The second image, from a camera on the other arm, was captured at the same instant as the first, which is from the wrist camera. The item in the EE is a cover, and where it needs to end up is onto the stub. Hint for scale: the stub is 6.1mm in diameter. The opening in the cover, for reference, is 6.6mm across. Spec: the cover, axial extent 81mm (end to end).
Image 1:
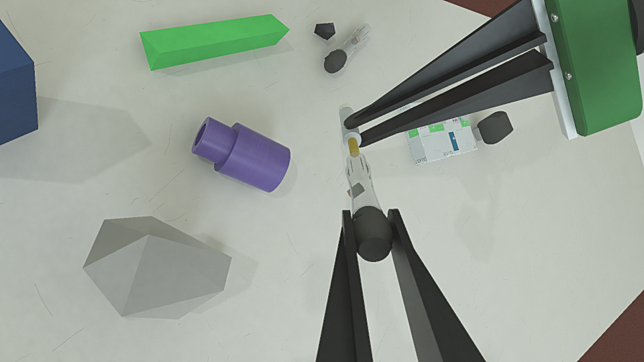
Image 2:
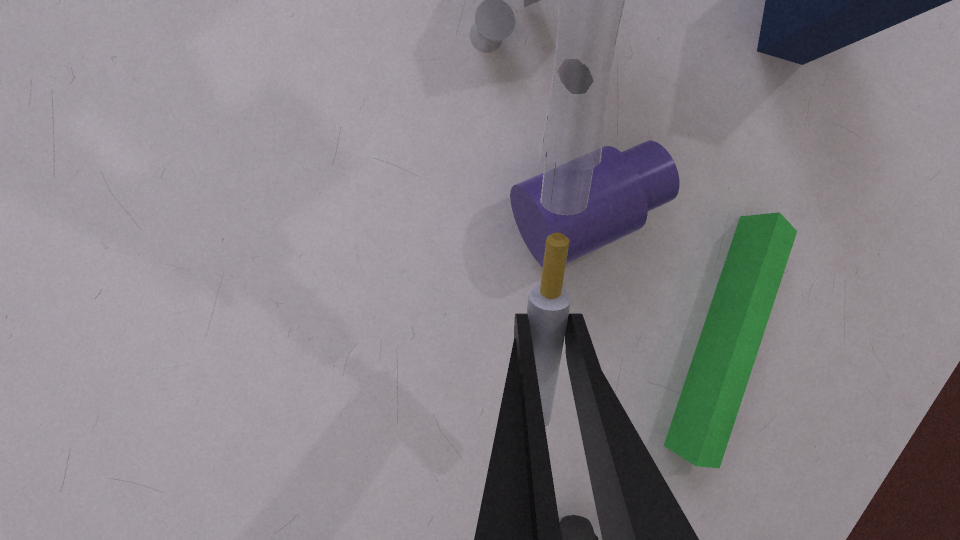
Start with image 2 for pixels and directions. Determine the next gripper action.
It's lined up and straight, so guide it straight on.
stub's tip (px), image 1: [354, 153]
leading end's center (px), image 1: [356, 160]
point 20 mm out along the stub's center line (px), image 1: [357, 168]
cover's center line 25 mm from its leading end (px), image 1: [360, 181]
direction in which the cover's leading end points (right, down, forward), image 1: [-0.01, -0.49, 0.87]
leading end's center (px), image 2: [563, 203]
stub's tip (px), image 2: [558, 236]
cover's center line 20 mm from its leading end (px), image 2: [574, 128]
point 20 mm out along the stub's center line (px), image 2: [568, 167]
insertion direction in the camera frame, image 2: [-0.03, 0.79, 0.61]
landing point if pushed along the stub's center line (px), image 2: [559, 236]
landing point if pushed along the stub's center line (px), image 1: [354, 153]
